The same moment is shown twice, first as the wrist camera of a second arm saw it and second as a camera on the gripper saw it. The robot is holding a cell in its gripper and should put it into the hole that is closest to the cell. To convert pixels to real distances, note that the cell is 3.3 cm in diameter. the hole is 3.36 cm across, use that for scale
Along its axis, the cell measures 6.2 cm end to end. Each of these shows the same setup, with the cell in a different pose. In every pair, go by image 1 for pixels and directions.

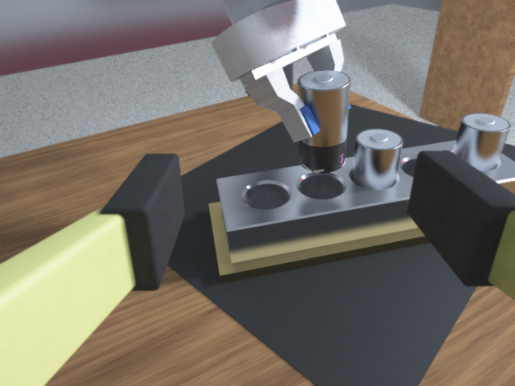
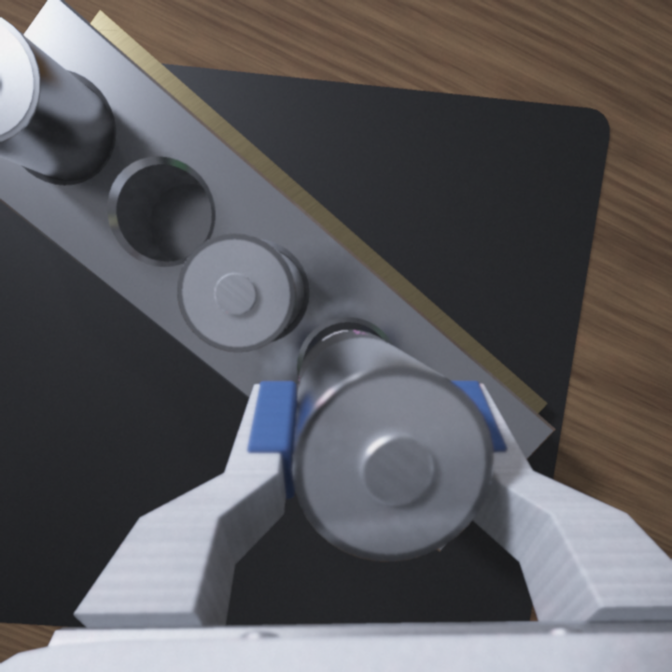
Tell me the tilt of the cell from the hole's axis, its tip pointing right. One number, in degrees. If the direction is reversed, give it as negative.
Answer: +1

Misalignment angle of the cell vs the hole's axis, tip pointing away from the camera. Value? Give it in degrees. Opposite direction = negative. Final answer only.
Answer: +3

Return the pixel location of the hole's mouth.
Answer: (321, 184)

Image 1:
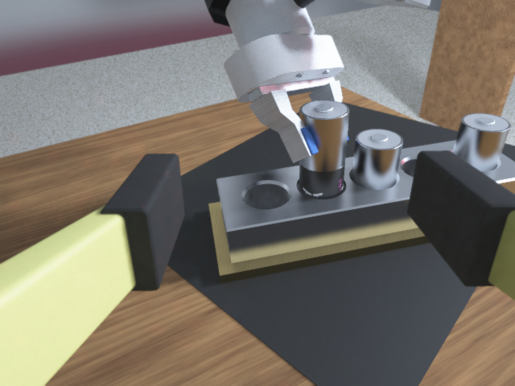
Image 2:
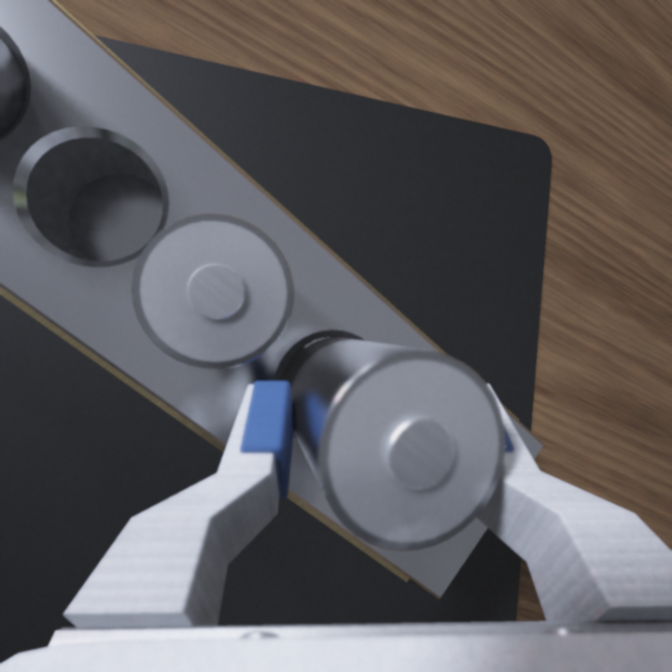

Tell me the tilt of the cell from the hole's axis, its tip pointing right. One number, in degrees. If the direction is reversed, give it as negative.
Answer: 0

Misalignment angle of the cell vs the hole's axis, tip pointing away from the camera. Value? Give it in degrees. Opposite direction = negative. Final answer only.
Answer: 0

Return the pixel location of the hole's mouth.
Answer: (321, 184)

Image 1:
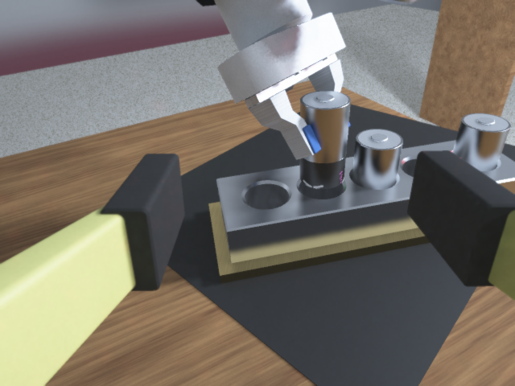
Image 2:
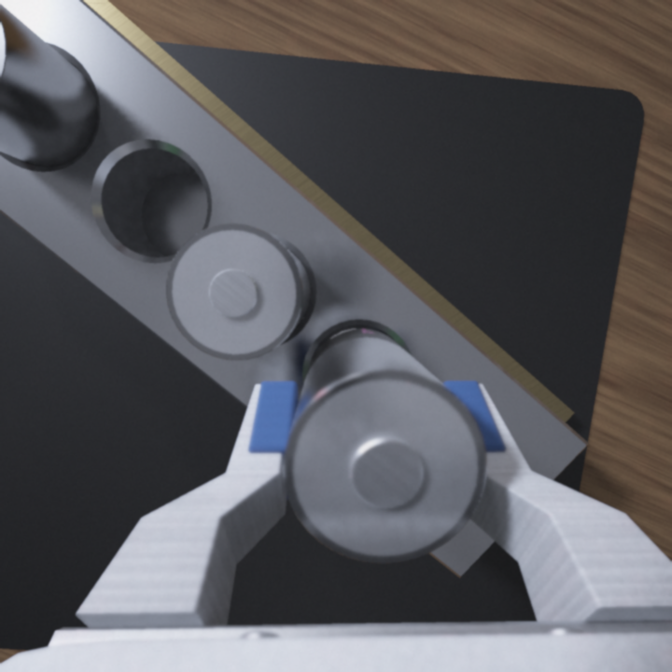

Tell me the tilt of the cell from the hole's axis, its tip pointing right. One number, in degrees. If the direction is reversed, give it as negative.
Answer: 0

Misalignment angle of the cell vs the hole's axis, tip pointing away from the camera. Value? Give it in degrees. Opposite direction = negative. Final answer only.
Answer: 0

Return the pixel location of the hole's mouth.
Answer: (321, 184)

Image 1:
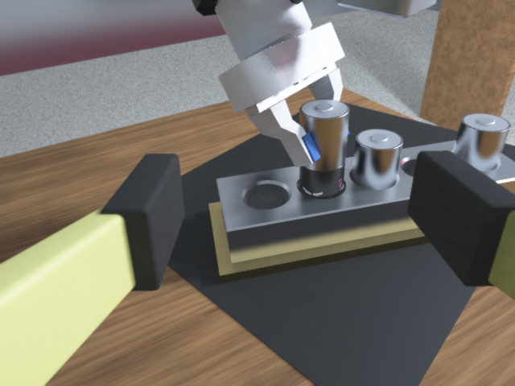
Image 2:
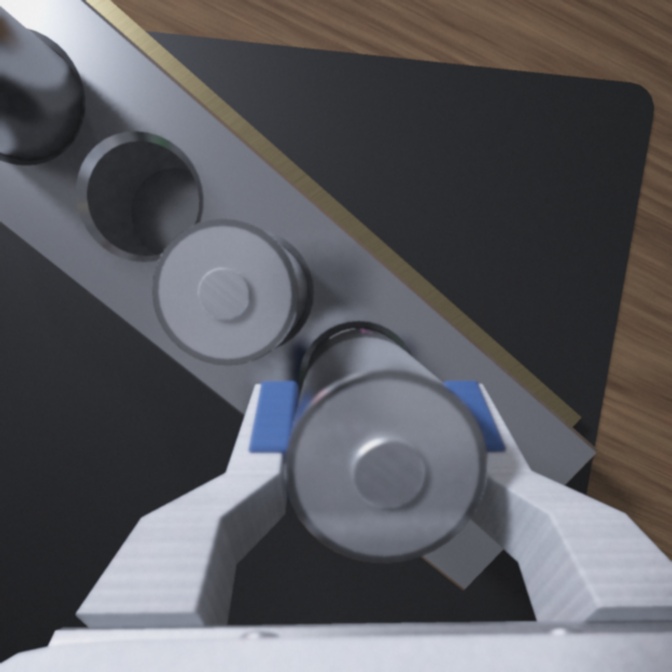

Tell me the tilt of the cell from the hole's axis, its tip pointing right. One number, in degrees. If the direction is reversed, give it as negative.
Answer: 0

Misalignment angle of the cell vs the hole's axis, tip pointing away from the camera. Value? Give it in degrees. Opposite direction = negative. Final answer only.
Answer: 0

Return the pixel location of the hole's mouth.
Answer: (321, 184)

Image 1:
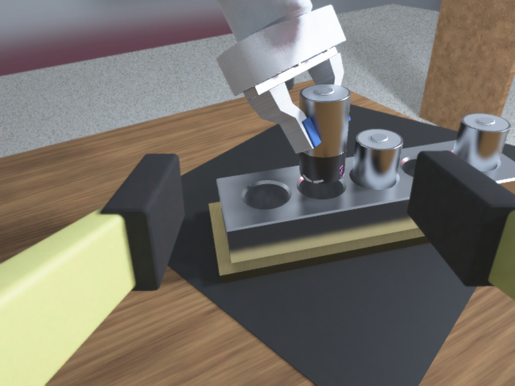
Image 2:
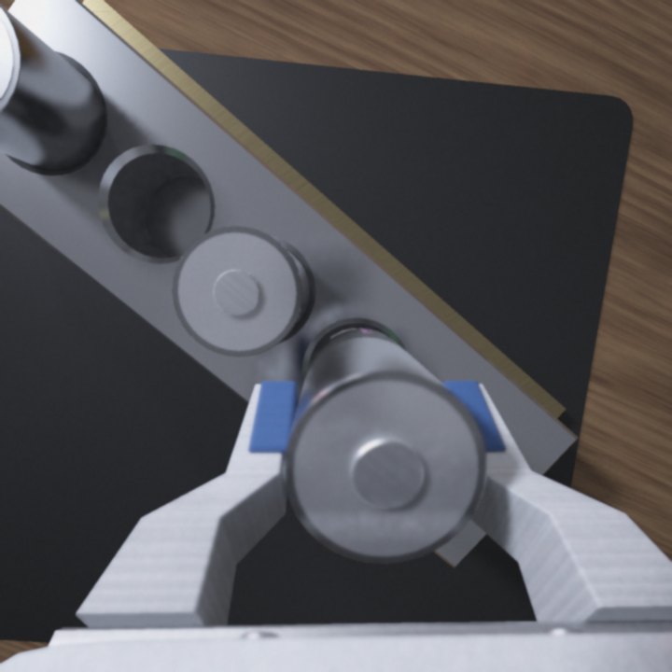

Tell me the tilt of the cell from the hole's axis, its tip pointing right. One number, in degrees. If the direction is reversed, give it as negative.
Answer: 0

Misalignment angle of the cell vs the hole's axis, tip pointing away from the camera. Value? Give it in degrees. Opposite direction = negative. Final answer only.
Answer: 0

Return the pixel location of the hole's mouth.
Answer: (321, 184)

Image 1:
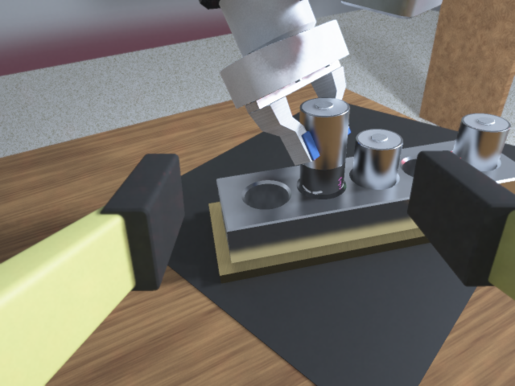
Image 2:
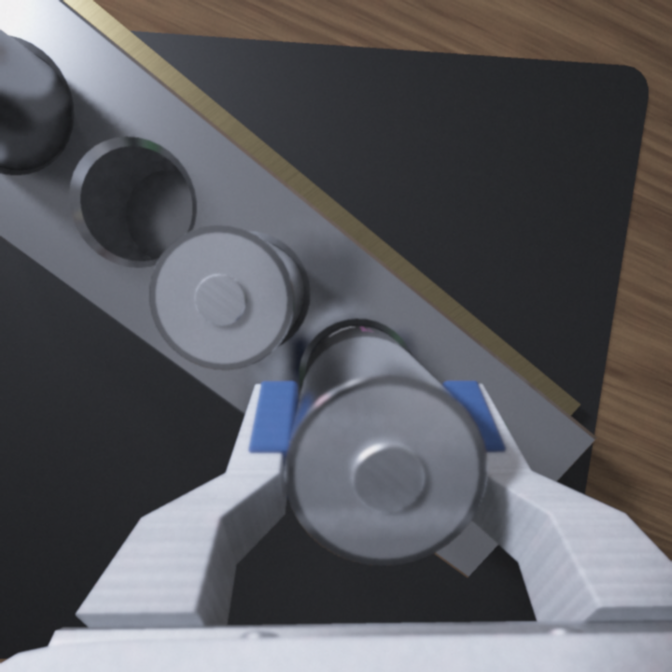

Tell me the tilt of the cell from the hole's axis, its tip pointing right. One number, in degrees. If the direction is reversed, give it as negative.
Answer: 0

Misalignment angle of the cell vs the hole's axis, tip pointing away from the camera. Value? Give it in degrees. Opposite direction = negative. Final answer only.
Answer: 0

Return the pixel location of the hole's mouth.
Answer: (321, 184)
